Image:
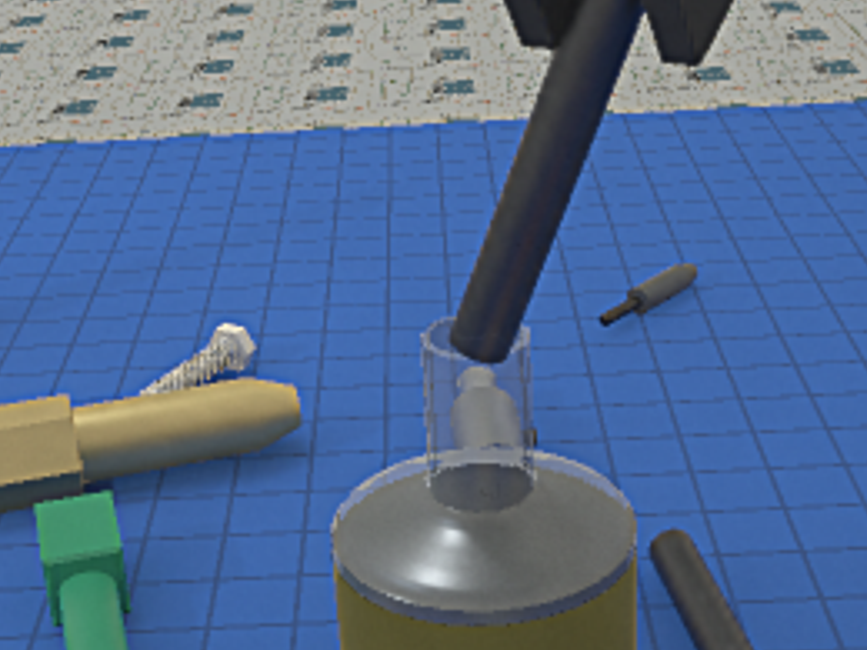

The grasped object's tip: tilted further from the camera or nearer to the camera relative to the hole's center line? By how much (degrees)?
Further, 6 degrees
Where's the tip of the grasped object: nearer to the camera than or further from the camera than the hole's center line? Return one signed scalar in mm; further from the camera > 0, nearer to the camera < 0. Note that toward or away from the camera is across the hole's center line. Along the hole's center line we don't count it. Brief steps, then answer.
Tip at (478,345), hole at (475,334)
Gap along the axis ≈ 4.0 mm
Pushed straight in, it lands at (479,366)
Its miss has a component of 32.8 px nearer to the camera
Scale that way ≈ 2.46 px/mm
Offset = 32.8 / 2.46 = 13.3 mm
So: -13.3
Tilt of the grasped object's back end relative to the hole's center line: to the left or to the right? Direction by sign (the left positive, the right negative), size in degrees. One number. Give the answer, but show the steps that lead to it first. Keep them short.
Tip at (478,345)
50 mm back along its center line: (579,81)
If it were straight, that would be at (467,56)
The difference has a component of 110.5 px to the right
At about 6.45 px/mm, that's 110.5 / 6.45 = 17.1 mm
Its back end leans asin(17.1 / 50) = 20° that way, so its tip points to the left
So: -20
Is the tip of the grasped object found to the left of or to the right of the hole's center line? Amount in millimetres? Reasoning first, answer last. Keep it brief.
Tip at (478,345), hole at (475,334)
Gap along the axis ≈ 4.0 mm
Pushed straight in, it lands at (479,366)
Its miss has a component of 2.4 px to the right
Scale that way ≈ 5.75 px/mm
Offset = 2.4 / 5.75 = 0.4 mm
So: Right, 0.4 mm
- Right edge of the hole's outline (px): (523,332)
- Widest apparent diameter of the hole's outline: 95 px
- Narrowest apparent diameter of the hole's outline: 40 px
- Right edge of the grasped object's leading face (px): (508,353)
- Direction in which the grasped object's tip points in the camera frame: [-0.29, 0.81, 0.51]
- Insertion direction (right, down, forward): [0.05, 0.90, 0.43]
